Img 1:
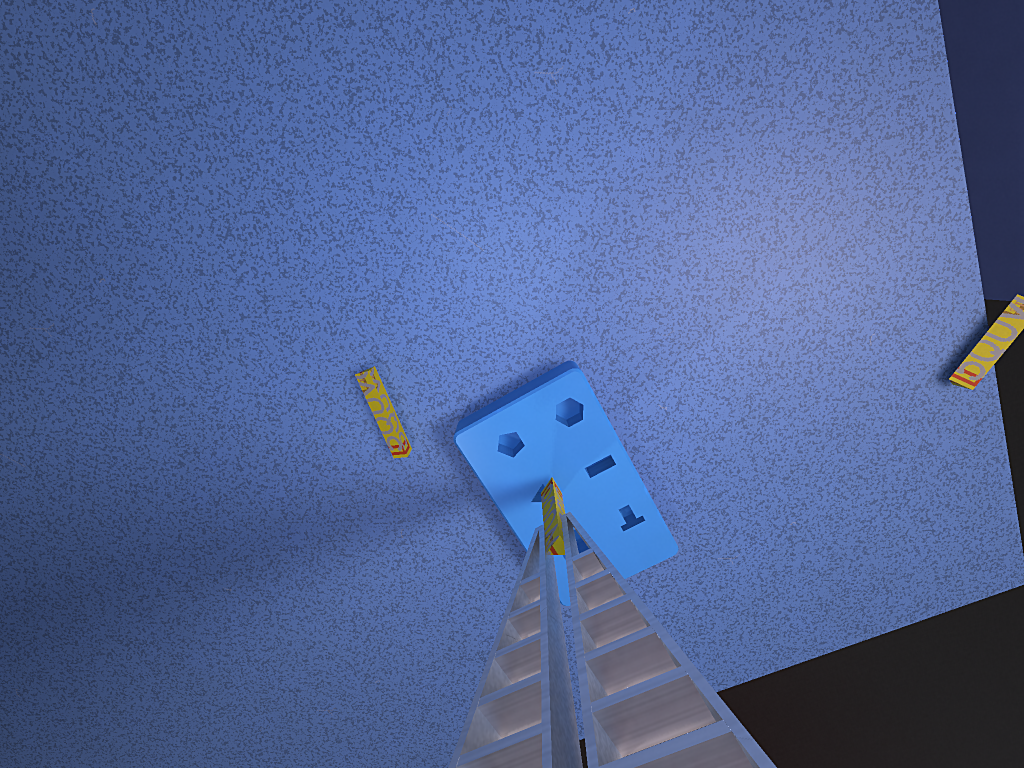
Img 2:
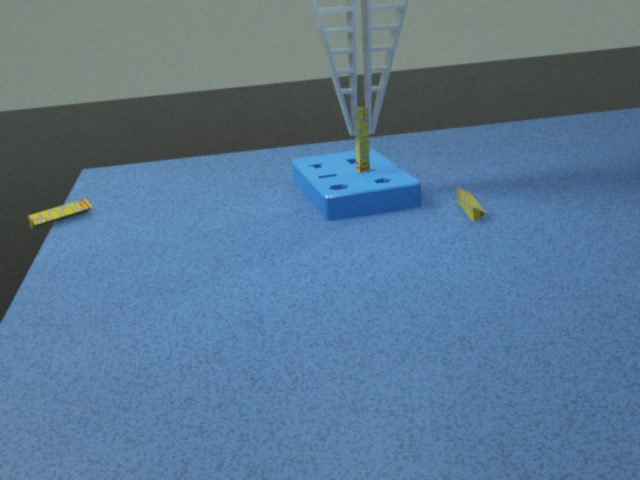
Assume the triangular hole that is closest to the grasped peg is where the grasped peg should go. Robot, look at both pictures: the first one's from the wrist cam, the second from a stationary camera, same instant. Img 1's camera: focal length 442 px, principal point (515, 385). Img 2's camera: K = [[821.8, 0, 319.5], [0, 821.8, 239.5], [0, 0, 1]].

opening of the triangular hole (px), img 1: (542, 496)
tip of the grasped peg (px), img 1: (551, 487)
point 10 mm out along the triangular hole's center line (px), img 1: (544, 509)
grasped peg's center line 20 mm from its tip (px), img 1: (555, 514)
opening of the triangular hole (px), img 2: (369, 170)
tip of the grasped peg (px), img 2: (362, 171)
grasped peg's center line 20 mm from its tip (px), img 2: (361, 140)
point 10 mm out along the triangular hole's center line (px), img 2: (368, 154)
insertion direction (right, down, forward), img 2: [0.08, 0.94, 0.34]
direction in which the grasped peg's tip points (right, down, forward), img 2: [0.04, 0.94, 0.33]
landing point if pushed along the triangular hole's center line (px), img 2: (362, 172)
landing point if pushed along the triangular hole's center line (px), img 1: (551, 487)
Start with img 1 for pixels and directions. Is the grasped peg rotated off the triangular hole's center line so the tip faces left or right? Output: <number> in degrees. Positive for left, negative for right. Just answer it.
-2
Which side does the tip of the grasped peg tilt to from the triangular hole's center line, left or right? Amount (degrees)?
2° right
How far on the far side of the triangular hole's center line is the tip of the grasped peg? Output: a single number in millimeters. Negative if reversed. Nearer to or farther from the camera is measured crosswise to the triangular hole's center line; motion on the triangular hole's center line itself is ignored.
-3.5
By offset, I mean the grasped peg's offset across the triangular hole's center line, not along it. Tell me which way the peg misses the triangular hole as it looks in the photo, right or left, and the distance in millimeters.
Right, 4.4 millimeters
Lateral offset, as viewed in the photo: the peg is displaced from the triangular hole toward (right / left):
Right
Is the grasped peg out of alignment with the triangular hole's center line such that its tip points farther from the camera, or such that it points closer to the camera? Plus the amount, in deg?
1° closer
